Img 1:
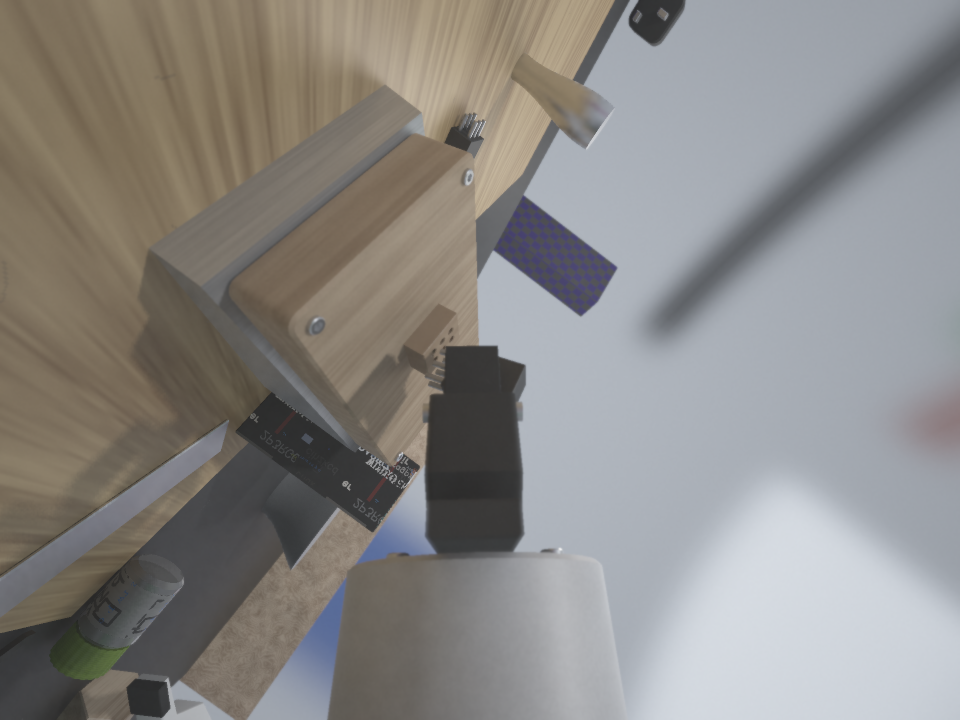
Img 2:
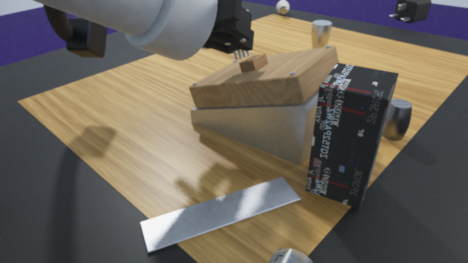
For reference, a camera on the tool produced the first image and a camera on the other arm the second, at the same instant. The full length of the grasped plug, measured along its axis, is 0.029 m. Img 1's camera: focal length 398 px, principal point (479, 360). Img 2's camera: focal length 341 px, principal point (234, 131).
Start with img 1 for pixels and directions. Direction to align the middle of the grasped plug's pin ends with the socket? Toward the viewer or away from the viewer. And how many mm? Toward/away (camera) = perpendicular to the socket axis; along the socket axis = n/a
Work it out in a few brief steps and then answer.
Img 1: tip at (435, 367), socket at (443, 345)
Img 2: tip at (242, 57), socket at (252, 58)
Let g be the gap along the axis, d the offset away from img 1's camera, and s the offset downward in img 1
s ≈ 7.8 mm
In img 1 it looks 1.2 mm out along the axis: 0.93 g + 0.37 d - 0.01 s = 1.2
In img 2 it looks -7.5 mm across the axis (right is positive): 0.97 d - 0.24 s = -7.5
Solving: g = 3.7 mm, d = -5.8 mm
So: Away, 5.8 mm
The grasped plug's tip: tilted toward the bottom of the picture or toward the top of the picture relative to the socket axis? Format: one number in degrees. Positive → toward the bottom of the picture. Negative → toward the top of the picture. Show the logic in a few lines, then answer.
Tip at (435, 367)
20 mm back along its center line: (489, 385)
If it were straight, that would be at (486, 396)
The difference has a component of 11.0 px toward the top of the picture
At about 3.14 px/mm, that's 11.0 / 3.14 = 3.5 mm
Its tail end leans asin(3.5 / 20) = 10° that way, so its tip points toward the bottom of the picture
So: 10
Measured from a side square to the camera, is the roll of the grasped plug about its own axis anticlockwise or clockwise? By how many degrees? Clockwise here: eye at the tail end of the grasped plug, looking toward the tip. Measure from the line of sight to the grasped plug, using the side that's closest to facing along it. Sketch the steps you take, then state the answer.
Across its tip, its midline runs from (426, 381) to (443, 354)
Square to the camera, that would run from (429, 383) to (440, 351)
So it's rolled about 28° clockwise
So: Clockwise, 28 degrees
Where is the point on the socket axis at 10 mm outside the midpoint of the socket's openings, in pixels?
(466, 358)
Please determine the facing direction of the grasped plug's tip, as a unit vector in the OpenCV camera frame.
[-0.90, -0.29, 0.32]
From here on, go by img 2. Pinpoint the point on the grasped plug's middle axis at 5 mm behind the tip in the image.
(241, 51)
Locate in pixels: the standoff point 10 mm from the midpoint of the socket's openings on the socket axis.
(249, 46)
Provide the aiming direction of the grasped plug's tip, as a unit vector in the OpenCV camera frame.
[0.30, 0.94, 0.19]
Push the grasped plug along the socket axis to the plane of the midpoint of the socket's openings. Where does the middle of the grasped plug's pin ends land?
(244, 62)
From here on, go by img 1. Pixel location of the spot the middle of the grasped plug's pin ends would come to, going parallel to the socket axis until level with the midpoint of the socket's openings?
(426, 362)
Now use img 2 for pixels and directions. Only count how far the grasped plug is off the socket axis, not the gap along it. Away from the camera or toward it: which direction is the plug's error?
Toward the camera.
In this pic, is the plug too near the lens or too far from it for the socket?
Too near
